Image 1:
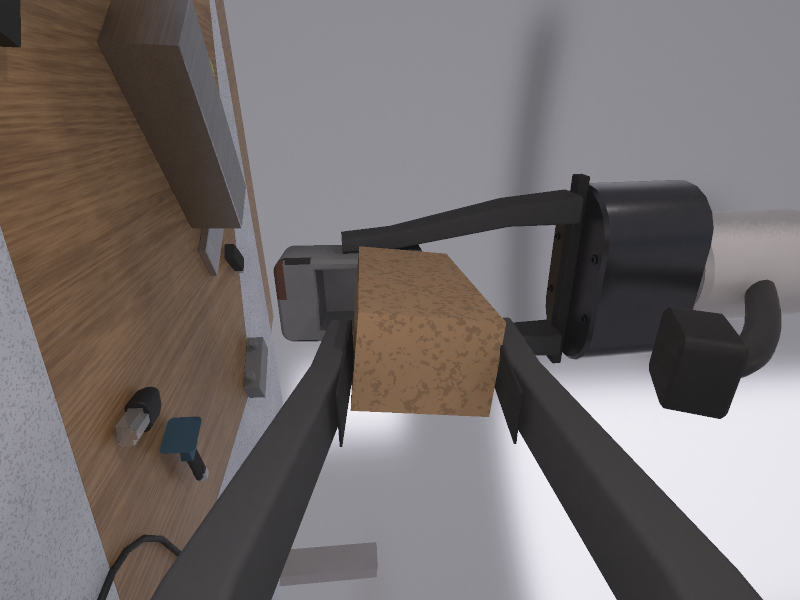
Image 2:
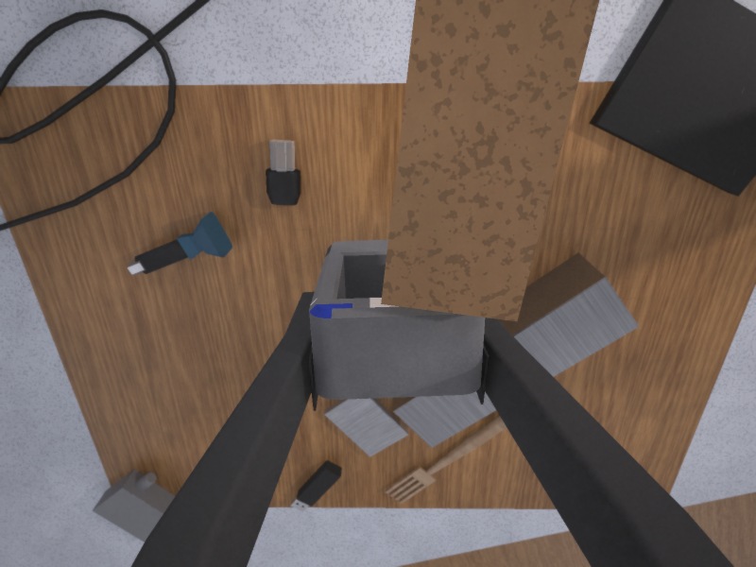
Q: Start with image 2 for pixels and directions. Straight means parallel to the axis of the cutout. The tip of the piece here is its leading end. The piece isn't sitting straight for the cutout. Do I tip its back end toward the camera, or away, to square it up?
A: Away
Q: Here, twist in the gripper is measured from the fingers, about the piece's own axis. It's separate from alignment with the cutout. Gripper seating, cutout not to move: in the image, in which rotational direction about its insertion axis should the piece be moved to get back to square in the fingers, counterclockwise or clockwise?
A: Counterclockwise
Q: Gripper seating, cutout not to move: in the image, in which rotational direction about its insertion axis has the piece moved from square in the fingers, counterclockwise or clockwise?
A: Clockwise
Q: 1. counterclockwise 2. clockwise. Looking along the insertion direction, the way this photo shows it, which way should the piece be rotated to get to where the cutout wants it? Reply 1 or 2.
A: 1
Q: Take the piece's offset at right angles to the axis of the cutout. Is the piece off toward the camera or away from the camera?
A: toward the camera
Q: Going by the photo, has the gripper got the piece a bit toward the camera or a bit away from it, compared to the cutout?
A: A bit toward the camera, 17.4 mm.
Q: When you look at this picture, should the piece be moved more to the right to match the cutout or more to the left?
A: left
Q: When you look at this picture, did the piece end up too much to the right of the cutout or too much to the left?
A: right
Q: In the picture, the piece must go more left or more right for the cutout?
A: More left
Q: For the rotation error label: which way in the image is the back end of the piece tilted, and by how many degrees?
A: Right, 7°
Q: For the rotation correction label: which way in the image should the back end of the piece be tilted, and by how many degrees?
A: Left, 7°
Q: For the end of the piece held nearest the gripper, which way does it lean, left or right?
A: right
